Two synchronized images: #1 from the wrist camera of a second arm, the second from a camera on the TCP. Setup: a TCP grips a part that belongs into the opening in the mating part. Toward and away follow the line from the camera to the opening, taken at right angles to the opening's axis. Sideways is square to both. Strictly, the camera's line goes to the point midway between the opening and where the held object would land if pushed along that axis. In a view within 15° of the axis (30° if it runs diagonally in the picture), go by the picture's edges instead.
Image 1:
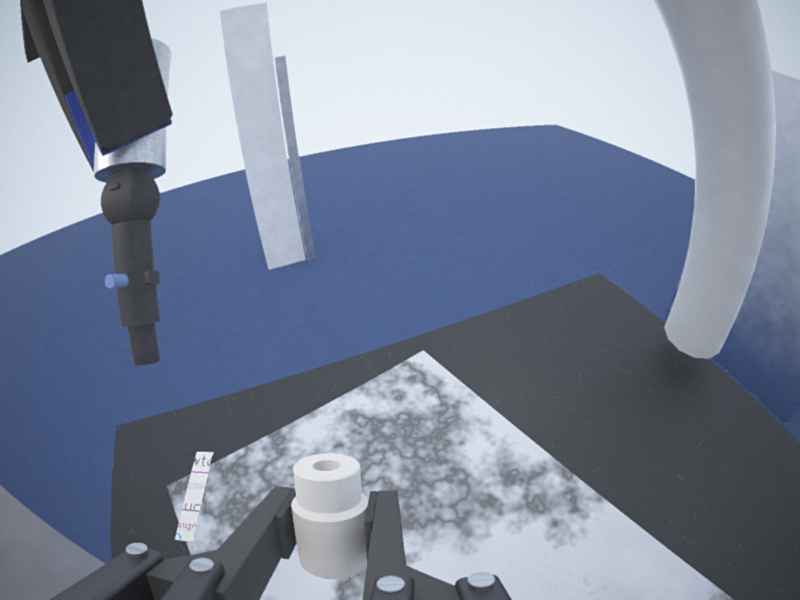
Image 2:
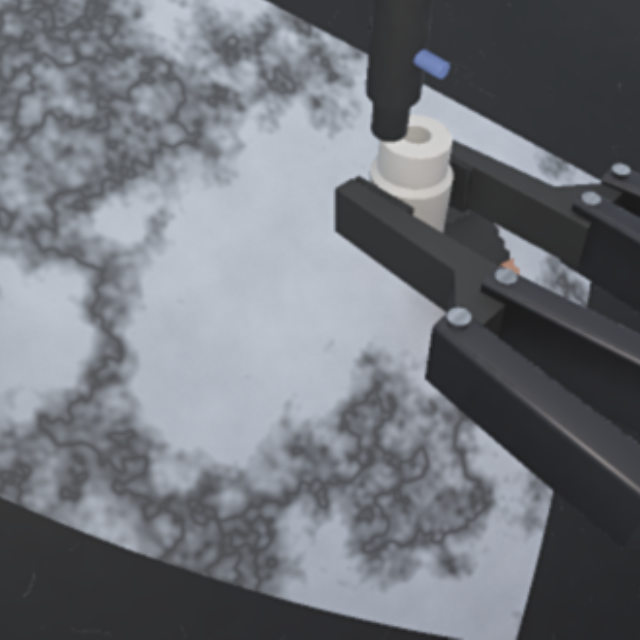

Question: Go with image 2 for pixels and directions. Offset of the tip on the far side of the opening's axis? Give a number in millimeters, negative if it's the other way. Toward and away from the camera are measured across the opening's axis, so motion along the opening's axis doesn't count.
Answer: -40.1
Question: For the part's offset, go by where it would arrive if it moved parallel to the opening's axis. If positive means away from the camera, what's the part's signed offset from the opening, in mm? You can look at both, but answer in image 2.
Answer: -40.1 mm
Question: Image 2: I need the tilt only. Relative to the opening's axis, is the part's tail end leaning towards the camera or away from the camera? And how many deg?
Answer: Towards, 6.4°
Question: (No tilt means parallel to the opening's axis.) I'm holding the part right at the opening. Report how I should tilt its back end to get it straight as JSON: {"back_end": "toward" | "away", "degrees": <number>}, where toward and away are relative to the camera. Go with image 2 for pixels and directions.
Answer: {"back_end": "away", "degrees": 6.4}
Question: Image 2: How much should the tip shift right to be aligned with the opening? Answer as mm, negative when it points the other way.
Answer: +5.4
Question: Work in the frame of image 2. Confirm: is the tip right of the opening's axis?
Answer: No
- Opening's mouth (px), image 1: x=326, y=465
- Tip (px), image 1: x=147, y=362
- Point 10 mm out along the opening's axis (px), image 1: x=323, y=428
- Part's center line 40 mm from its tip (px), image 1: x=130, y=178
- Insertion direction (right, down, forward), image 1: [0.02, 1.00, 0.01]
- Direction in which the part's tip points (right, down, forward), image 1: [0.10, 0.99, 0.09]
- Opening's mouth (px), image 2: x=416, y=134
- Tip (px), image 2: x=389, y=130
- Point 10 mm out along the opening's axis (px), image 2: x=420, y=98
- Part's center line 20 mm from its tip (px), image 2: x=399, y=33
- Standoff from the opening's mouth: 29.0 mm
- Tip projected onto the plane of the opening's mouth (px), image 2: x=375, y=253
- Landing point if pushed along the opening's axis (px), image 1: x=165, y=485
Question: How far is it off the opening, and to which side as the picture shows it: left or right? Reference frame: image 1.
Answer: 40.2 mm to the left
